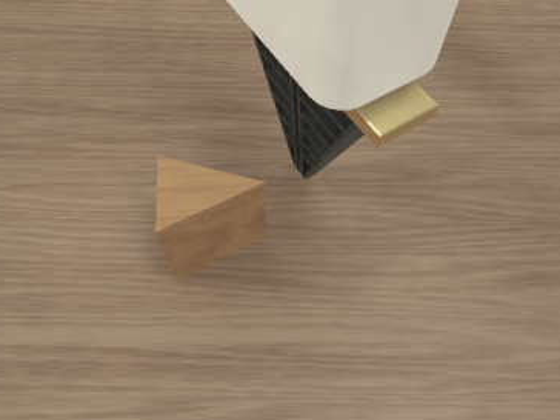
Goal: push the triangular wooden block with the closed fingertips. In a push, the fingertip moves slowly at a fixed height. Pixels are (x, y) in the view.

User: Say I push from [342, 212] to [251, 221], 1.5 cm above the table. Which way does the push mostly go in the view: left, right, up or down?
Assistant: left

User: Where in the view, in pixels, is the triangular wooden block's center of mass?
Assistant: [199, 217]

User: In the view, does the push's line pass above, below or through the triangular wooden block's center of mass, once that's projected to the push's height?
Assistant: Through it

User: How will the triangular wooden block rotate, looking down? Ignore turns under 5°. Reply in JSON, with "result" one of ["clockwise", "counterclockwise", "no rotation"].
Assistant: {"result": "no rotation"}
